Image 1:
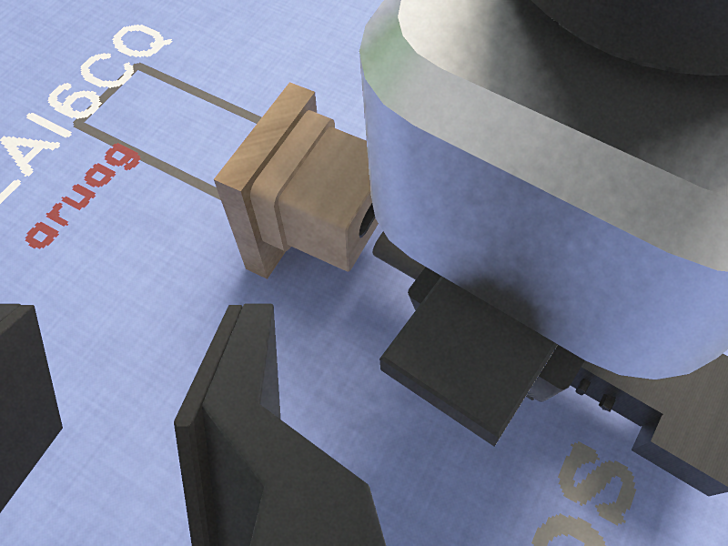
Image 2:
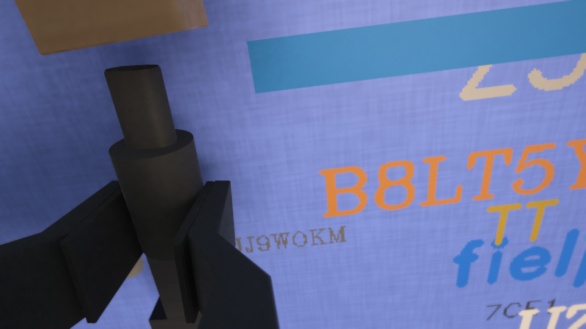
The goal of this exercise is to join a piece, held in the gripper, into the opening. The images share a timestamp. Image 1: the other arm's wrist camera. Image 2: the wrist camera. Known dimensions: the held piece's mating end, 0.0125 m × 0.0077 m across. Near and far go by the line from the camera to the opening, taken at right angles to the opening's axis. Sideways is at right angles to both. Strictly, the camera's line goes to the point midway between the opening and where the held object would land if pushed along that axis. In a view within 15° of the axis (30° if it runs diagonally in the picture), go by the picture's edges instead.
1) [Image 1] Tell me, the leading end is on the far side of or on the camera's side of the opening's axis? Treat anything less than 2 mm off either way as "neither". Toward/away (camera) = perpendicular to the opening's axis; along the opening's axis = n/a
neither
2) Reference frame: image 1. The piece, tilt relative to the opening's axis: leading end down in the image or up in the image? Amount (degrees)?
6 deg up
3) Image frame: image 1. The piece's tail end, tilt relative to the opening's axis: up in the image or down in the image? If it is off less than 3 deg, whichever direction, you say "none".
down
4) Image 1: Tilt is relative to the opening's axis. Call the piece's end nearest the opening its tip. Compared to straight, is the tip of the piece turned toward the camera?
No
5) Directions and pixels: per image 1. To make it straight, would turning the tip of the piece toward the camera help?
Yes
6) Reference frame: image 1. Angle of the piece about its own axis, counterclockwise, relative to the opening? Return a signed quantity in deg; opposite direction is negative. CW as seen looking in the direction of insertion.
2
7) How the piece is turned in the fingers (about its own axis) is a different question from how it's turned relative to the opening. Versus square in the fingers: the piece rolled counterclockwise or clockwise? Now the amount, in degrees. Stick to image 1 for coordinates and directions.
0 deg
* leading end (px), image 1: (384, 235)
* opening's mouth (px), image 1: (371, 213)
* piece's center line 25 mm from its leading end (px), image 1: (465, 281)
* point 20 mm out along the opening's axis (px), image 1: (438, 242)
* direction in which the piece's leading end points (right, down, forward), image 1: [-0.84, -0.49, 0.24]
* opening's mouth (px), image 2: (136, 39)
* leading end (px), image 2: (132, 67)
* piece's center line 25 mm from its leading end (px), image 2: (158, 164)
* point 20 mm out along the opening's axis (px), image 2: (166, 125)
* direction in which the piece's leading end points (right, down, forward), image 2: [-0.05, -0.89, -0.45]
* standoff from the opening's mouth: 6 mm
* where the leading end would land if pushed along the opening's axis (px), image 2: (122, 41)
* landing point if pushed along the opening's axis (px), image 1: (365, 227)
